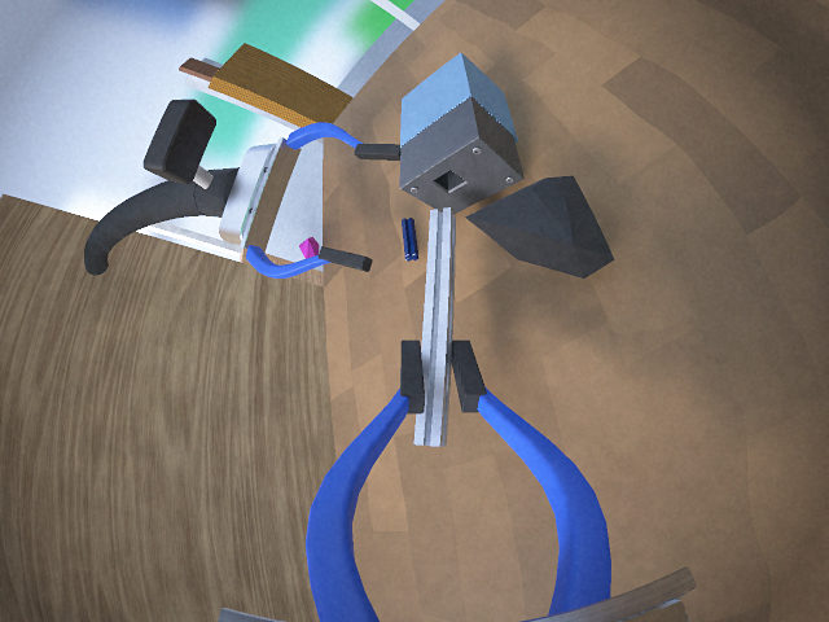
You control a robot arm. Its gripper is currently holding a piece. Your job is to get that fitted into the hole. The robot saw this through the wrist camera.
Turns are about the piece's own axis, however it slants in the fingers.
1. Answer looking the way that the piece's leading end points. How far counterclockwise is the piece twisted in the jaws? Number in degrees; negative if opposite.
21.3
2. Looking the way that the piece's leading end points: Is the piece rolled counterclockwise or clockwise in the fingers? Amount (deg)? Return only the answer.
Counterclockwise, 21.3 degrees
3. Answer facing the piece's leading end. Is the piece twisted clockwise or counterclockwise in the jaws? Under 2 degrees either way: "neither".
Clockwise
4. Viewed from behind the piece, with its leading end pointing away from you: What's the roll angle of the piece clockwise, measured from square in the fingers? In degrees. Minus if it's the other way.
-21.3
